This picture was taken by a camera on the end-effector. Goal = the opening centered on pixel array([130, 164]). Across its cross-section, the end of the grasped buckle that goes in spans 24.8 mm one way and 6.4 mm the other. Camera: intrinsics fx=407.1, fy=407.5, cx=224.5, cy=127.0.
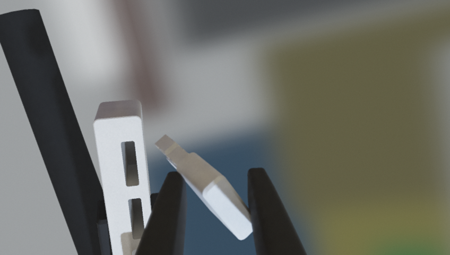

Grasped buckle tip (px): (174, 156)
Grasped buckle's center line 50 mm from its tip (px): (233, 210)
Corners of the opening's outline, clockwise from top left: (120, 142), (134, 140), (139, 185), (126, 187)
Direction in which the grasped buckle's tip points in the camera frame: [-0.50, -0.30, 0.81]
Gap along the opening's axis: 32 mm
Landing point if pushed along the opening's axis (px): (169, 130)
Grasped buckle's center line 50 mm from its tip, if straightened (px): (186, 218)
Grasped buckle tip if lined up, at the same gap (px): (128, 194)
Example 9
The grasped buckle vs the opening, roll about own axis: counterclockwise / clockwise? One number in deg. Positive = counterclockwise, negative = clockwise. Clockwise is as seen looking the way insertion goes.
31.4
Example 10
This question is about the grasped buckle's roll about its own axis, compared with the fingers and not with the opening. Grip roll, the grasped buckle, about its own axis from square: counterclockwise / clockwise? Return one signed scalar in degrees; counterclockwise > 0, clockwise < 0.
31.1
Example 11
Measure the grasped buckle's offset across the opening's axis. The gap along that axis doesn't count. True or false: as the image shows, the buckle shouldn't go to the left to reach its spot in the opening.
False
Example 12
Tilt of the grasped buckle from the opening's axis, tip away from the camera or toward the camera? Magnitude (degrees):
Toward, 0.2°
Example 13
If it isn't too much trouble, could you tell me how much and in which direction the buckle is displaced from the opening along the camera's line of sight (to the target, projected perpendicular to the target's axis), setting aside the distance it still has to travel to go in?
17 mm toward the camera
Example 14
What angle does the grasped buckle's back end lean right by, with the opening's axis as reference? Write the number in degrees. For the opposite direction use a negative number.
18.6
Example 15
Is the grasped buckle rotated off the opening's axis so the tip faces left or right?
Left
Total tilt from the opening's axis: 18.6°
